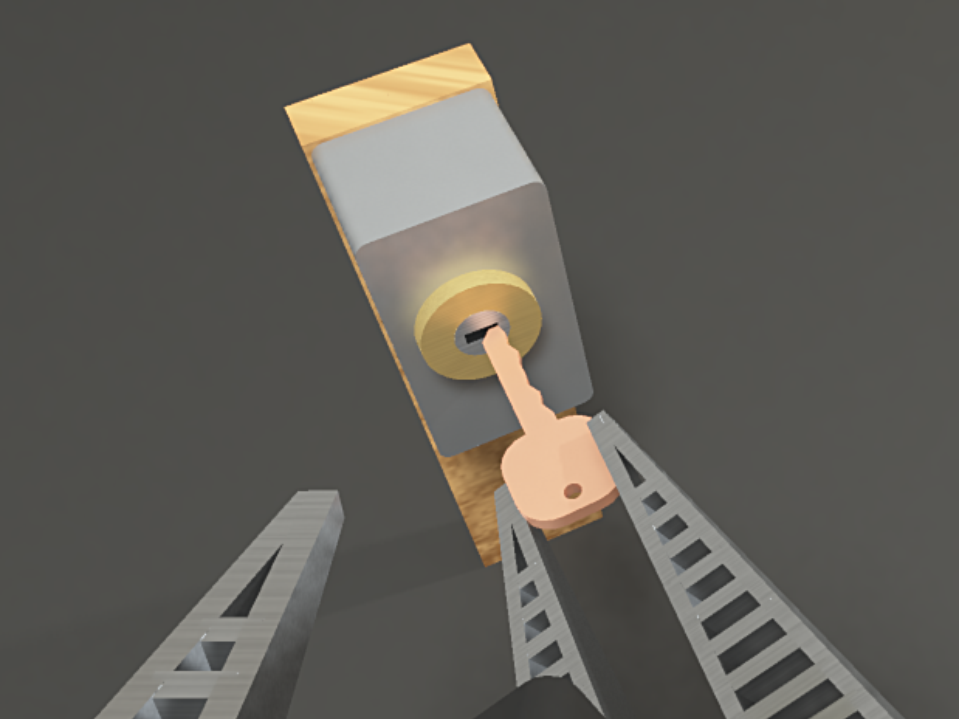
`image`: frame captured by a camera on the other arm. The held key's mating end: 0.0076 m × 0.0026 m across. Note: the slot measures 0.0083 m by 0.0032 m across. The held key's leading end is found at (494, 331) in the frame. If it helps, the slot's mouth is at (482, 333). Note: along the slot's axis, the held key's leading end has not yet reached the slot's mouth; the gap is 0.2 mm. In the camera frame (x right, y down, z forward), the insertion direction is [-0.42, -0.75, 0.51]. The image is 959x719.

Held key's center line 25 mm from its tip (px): (530, 404)
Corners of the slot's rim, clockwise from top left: (464, 335), (497, 322), (500, 331), (467, 344)
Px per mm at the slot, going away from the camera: 3.0
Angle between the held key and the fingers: 0°
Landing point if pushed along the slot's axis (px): (494, 330)
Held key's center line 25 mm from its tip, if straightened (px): (532, 405)
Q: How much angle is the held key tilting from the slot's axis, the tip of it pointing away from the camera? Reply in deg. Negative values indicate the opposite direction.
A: 1
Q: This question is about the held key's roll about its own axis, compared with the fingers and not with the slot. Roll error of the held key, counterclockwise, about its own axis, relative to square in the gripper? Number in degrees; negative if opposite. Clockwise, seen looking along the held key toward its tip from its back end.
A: -19
